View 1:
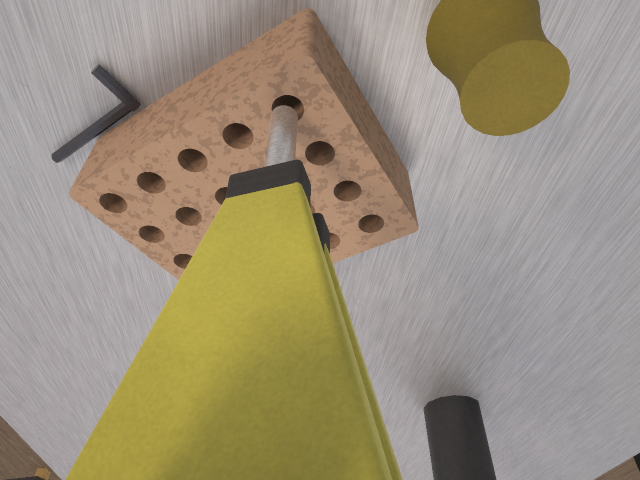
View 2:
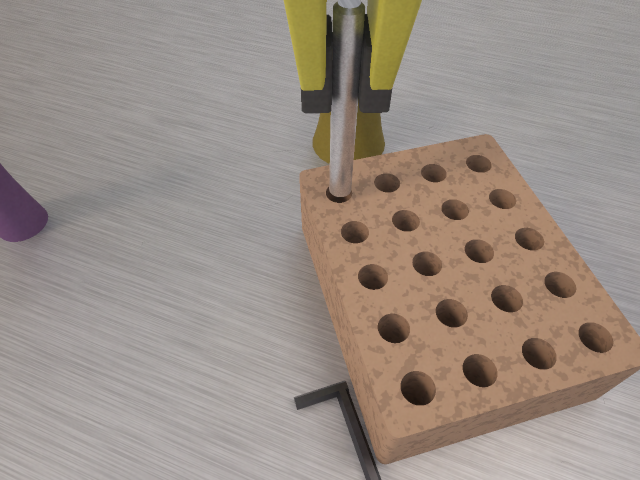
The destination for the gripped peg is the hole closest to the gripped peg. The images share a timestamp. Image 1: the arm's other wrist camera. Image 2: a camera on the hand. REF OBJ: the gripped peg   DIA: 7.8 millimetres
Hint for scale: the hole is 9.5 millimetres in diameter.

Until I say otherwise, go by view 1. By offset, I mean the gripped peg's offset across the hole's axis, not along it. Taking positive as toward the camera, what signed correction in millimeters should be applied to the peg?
+1 mm
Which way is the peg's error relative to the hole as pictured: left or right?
Left
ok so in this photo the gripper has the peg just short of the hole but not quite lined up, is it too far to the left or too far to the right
too far to the left
